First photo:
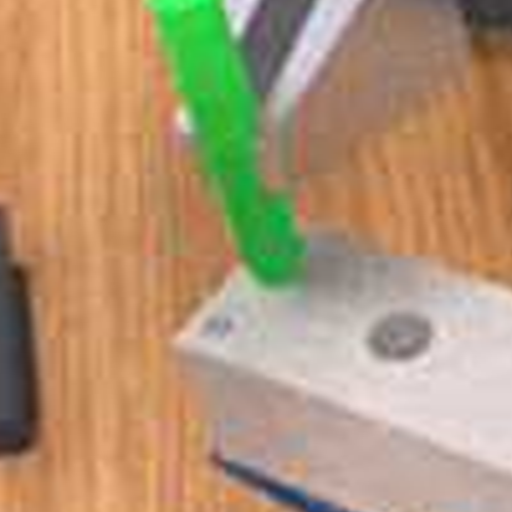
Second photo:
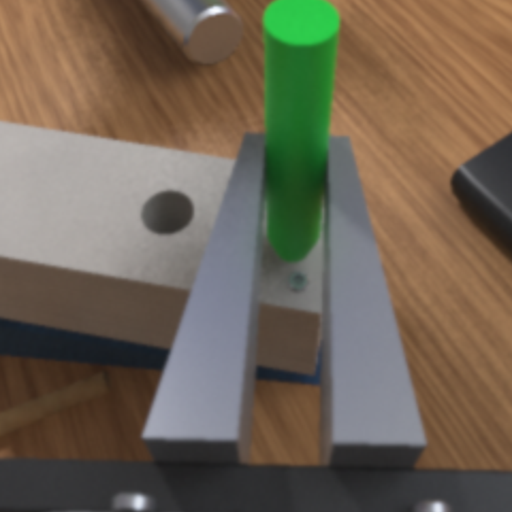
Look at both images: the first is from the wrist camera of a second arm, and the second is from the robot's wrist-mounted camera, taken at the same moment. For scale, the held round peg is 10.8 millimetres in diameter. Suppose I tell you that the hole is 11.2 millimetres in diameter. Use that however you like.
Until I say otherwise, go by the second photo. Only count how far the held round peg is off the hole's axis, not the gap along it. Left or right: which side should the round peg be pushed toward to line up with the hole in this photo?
left
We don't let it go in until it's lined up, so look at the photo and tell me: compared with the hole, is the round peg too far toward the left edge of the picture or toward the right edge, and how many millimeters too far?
Toward the right edge, 25.3 mm
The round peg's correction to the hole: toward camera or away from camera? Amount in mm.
Away from camera, 11.8 mm.
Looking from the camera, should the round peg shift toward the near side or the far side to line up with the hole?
Far side
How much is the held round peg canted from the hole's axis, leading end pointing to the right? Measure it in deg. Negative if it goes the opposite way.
0
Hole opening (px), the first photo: [400, 336]
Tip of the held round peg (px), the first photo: [277, 275]
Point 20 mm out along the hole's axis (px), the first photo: [376, 251]
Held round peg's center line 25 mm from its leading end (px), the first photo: [242, 170]
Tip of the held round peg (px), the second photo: [292, 247]
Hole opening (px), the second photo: [167, 212]
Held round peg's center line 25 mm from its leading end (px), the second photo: [295, 176]
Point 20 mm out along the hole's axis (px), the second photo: [156, 154]
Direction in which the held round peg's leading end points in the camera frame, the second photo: [-0.05, 0.66, 0.75]
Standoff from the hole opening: 0.2 mm
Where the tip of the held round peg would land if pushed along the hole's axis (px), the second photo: [292, 247]
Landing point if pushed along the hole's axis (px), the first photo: [277, 276]
